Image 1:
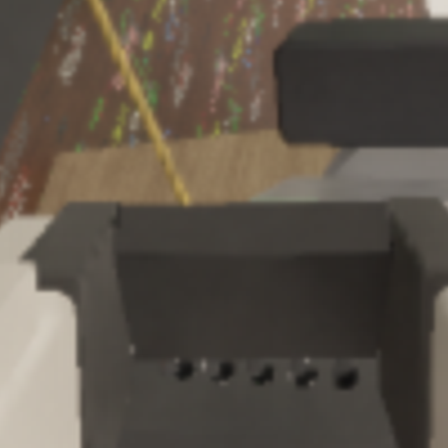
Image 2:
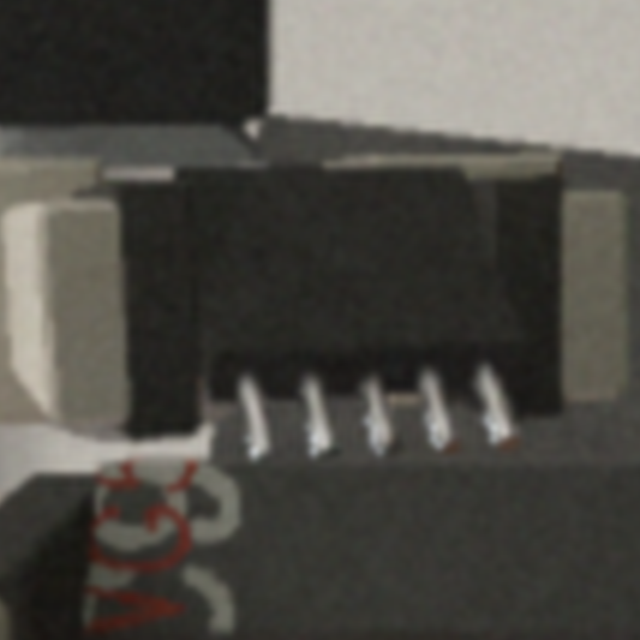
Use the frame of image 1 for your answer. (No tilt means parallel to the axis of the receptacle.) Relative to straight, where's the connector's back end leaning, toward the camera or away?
It's leaning toward the camera.

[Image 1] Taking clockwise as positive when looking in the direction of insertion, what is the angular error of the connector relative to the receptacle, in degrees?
-10.4°

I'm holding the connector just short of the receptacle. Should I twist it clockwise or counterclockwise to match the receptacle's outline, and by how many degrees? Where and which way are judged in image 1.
Clockwise, 10.4 degrees.

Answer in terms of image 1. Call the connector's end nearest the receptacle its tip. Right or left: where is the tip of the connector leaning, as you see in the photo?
left

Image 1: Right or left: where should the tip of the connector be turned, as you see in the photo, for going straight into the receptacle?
right

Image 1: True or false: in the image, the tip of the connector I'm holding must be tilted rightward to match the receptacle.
True

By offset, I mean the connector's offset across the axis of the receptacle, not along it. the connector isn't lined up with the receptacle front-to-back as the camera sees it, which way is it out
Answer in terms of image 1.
forward, toward the camera

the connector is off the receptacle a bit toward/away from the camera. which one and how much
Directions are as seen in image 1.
toward, 2.2 mm

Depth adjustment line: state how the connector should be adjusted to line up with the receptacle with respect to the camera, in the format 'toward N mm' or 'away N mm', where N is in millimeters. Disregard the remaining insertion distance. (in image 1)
away 2.2 mm
